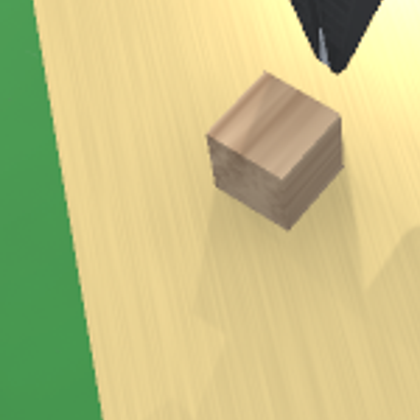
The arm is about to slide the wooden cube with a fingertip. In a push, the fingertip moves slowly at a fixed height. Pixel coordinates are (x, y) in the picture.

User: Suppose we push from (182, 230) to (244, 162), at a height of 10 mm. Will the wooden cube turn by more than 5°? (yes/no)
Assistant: yes
